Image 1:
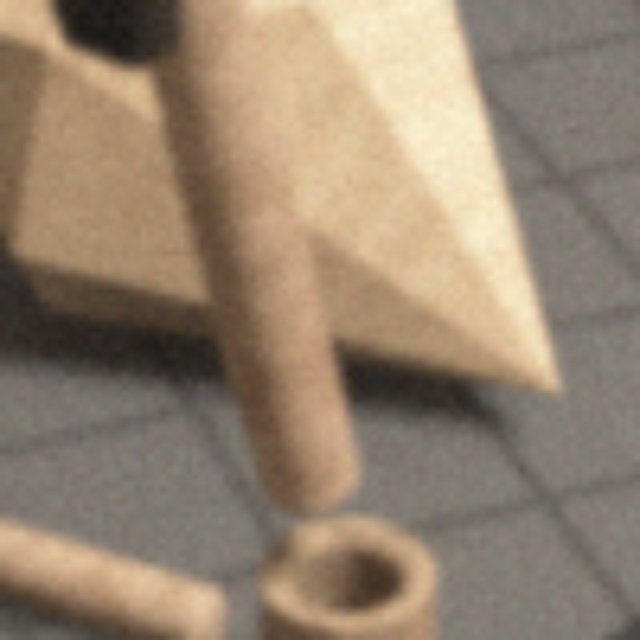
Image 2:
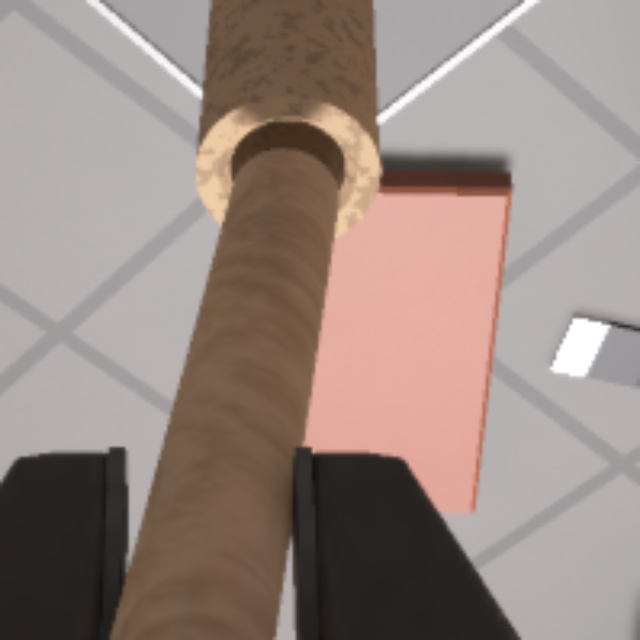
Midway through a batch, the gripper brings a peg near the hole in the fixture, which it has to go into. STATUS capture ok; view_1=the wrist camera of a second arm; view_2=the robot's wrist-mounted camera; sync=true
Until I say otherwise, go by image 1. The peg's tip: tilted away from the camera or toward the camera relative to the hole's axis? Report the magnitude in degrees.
1° toward
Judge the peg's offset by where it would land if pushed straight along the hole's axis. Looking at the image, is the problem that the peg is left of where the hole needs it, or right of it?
It's left of it.
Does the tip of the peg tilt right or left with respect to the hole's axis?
Right
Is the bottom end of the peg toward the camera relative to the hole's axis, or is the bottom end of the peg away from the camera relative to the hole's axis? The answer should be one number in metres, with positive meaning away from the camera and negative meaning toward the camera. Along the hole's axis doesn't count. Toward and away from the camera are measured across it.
0.0012
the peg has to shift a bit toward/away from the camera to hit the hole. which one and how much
toward, 1.2 mm
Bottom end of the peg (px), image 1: (313, 496)
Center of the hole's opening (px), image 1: (347, 572)
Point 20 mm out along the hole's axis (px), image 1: (349, 346)
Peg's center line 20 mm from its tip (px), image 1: (254, 261)
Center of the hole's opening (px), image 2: (287, 174)
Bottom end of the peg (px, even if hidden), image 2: (286, 191)
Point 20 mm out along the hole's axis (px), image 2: (283, 348)
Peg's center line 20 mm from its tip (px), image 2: (258, 325)
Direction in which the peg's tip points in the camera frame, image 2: [0.12, -0.47, 0.87]
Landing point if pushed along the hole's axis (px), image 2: (288, 142)
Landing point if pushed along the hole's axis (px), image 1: (313, 562)
